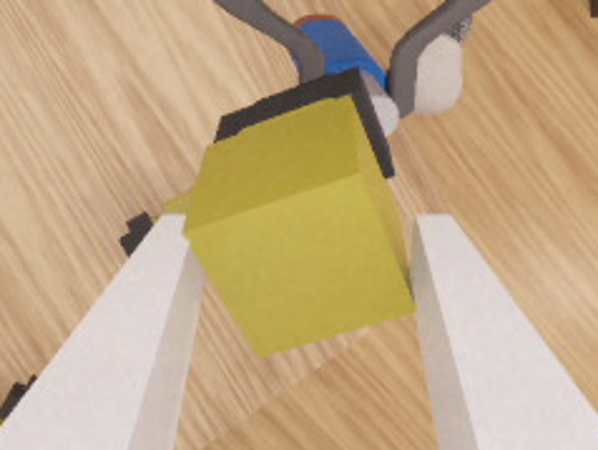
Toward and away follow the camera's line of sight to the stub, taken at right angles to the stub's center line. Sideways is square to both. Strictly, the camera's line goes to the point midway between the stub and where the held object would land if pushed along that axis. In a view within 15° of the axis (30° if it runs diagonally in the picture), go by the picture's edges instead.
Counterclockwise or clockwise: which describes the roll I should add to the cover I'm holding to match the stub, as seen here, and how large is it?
Clockwise, 22°.
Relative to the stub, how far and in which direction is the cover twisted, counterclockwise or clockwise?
It's twisted 22° counterclockwise.
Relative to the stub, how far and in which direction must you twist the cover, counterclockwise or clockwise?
Twist it 22° clockwise.
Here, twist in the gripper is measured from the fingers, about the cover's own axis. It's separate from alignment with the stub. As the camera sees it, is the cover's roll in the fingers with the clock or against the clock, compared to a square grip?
against the clock
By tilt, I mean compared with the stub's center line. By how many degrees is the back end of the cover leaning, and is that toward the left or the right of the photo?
10°, toward the left.
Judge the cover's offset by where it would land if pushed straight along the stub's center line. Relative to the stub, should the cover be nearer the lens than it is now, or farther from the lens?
Farther
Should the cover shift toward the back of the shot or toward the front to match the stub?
Toward the back
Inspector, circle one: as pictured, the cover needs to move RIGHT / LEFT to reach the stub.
Right
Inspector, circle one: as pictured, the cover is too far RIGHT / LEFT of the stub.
Left
